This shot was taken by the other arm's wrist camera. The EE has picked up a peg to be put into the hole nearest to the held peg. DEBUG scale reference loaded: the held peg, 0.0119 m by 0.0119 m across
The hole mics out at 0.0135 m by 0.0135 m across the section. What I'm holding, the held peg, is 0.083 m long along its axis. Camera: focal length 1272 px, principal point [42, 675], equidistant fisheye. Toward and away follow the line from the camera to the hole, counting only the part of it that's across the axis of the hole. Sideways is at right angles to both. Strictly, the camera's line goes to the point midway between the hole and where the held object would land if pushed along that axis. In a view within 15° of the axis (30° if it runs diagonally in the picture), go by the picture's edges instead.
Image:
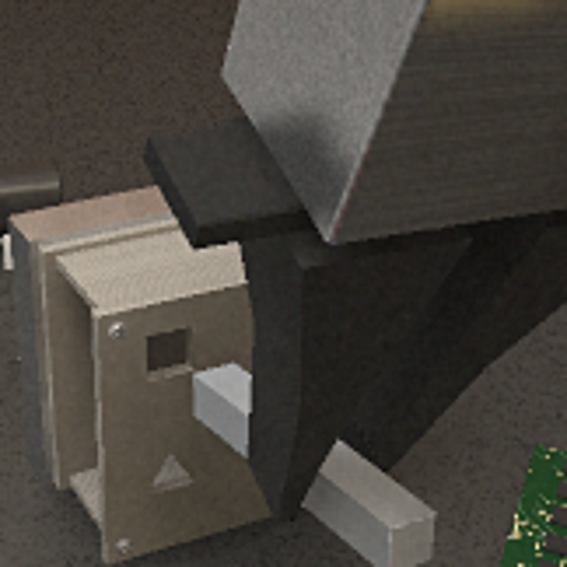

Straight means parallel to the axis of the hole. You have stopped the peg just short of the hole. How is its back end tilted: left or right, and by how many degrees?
Right, 7°
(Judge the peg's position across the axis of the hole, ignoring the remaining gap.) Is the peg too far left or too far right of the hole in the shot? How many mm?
Right, 2.4 mm
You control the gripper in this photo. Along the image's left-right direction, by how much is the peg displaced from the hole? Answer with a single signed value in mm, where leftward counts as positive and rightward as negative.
-2.4 mm
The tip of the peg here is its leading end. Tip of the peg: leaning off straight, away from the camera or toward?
Away
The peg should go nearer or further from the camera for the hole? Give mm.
Nearer, 2.5 mm.
